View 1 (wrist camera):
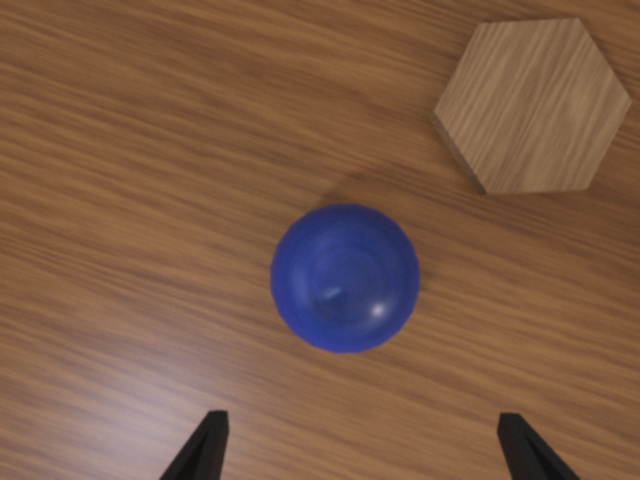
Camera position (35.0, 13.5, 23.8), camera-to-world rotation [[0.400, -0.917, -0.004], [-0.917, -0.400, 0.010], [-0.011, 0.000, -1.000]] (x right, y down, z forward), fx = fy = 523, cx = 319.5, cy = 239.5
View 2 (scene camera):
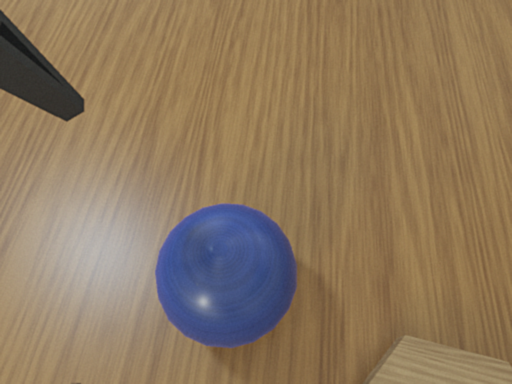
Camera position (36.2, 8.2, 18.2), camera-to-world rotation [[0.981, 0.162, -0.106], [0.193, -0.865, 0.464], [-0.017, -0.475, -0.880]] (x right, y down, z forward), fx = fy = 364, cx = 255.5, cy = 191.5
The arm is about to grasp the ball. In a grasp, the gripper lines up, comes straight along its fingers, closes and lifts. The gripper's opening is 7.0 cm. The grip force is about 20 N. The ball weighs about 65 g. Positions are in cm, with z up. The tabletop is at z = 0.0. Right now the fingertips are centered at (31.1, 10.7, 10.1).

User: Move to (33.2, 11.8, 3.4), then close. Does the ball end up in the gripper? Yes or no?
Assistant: Yes

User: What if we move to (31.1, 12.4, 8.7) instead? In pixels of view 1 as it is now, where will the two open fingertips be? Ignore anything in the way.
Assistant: (184, 380) and (428, 381)

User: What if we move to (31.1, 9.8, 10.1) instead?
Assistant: (261, 434) and (531, 437)

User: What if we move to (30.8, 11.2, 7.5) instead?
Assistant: (225, 391) and (451, 393)

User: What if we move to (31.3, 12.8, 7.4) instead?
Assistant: (185, 357) and (410, 358)
